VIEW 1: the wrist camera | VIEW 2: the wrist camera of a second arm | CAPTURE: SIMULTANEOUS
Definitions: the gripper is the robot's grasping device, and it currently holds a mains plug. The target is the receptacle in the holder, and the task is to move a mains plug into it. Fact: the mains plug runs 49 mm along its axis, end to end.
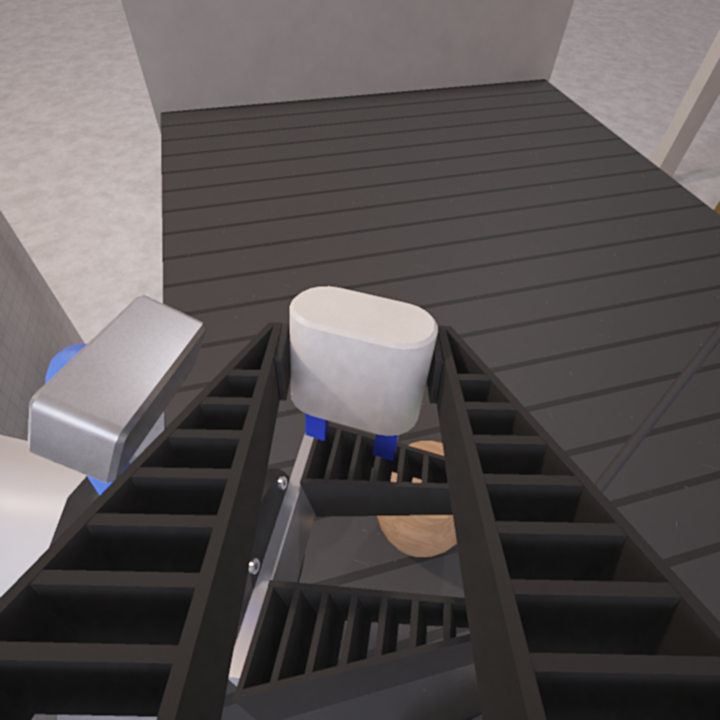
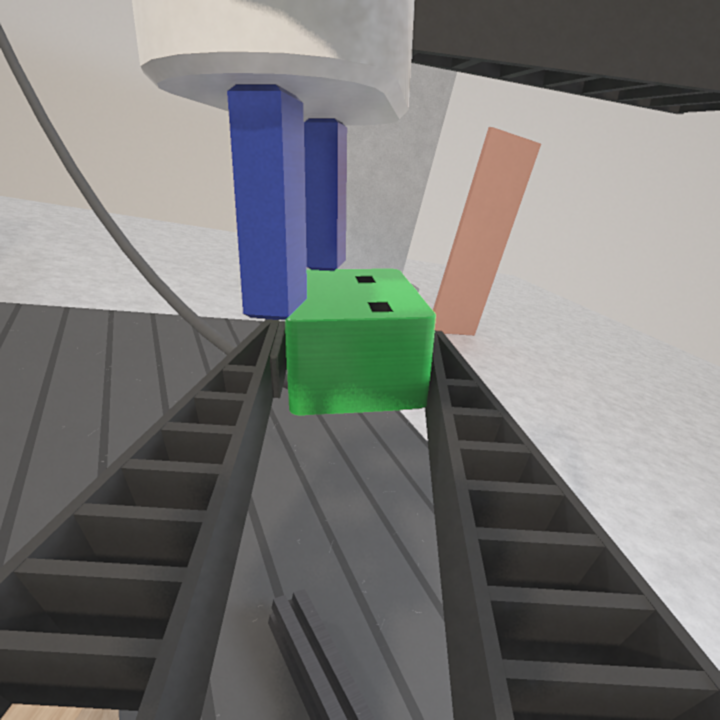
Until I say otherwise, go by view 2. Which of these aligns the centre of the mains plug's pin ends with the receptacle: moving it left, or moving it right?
right
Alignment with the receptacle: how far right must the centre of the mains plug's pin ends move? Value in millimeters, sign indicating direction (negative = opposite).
10
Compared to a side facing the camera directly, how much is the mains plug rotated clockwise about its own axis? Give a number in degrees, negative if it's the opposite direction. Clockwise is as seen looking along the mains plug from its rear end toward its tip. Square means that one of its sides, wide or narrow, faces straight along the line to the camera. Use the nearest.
14
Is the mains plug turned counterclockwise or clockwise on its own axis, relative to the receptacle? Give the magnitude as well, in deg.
clockwise, 16°
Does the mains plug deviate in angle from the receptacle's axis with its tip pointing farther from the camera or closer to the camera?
closer
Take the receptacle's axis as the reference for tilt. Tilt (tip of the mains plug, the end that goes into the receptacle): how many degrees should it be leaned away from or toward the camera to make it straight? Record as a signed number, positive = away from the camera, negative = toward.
4°
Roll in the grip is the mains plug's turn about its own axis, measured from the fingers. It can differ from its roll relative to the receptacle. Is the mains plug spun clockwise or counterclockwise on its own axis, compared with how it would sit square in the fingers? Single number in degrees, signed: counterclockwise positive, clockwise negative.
-16
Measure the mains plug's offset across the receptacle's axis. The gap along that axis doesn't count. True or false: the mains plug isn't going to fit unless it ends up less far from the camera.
False
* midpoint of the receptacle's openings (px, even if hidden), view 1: (542, 535)
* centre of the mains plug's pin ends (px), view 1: (350, 444)
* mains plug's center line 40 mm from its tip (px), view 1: (360, 341)
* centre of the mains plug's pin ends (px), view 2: (306, 284)
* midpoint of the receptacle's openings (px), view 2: (372, 292)
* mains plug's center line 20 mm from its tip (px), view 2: (302, 80)
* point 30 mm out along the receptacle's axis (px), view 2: (377, 160)
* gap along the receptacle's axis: 20 mm
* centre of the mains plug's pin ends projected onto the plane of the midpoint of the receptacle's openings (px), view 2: (309, 434)
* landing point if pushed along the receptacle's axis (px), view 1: (350, 483)
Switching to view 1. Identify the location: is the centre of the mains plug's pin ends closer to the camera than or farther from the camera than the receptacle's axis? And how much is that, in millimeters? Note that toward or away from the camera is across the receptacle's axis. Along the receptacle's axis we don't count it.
farther, 1 mm
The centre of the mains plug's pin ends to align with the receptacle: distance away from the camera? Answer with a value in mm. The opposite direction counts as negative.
-1
